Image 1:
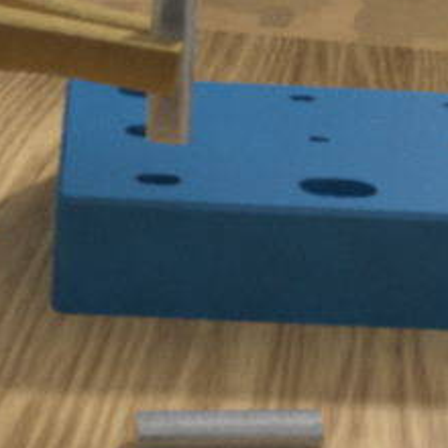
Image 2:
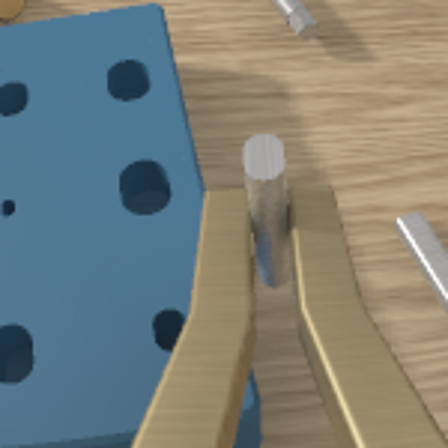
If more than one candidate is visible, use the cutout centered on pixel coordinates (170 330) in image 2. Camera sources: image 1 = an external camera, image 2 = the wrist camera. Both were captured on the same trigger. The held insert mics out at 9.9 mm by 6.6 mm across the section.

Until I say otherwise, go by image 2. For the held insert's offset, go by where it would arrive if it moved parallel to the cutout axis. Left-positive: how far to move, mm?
23.5 mm
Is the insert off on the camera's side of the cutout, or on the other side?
the other side
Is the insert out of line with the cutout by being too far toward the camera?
No
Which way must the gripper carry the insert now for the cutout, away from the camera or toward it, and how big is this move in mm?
Toward the camera, 3.2 mm.
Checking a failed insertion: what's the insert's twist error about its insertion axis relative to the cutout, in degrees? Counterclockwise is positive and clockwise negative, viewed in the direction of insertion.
-11.6°
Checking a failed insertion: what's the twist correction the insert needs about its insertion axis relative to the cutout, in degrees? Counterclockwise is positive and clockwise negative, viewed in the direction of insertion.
11.6°
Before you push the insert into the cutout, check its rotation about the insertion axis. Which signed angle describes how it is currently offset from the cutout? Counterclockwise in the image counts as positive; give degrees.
-11.6°
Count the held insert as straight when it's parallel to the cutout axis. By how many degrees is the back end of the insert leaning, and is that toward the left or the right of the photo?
3.4°, toward the left.
